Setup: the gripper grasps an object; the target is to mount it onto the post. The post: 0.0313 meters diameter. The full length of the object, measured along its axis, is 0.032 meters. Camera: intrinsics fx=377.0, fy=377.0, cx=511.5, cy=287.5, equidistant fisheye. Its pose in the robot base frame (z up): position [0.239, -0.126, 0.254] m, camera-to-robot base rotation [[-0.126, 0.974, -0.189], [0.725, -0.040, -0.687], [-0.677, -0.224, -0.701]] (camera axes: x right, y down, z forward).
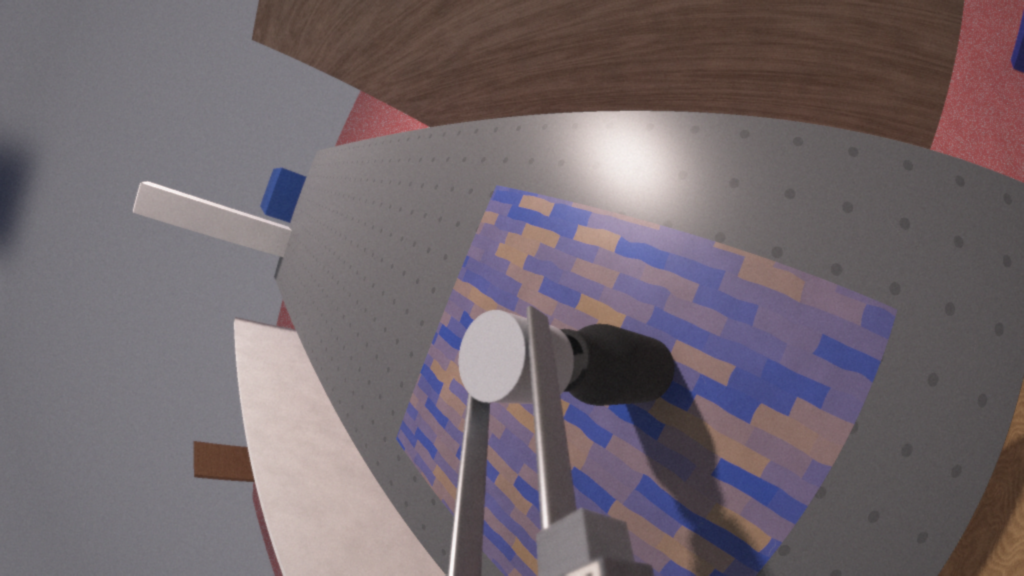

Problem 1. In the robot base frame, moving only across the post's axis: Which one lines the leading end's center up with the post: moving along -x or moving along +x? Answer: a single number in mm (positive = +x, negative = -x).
-3.2
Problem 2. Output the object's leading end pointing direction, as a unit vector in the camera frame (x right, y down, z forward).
[0.67, 0.25, 0.70]
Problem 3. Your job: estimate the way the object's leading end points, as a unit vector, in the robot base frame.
[0.03, -0.01, -1.00]
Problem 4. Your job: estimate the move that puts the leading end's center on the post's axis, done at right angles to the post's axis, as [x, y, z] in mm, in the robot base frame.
[-3.2, -3.2, 0.0]
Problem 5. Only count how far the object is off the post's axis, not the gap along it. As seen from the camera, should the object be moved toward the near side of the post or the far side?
far
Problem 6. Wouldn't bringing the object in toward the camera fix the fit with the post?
No
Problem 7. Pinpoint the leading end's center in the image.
(540, 364)
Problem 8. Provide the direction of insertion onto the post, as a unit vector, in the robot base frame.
[0.00, 0.00, -1.00]
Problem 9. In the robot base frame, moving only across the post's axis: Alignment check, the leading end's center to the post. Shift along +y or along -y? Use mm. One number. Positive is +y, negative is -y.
-3.2
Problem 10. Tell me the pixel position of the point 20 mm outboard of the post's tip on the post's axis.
(536, 356)
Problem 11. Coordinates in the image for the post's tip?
(561, 359)
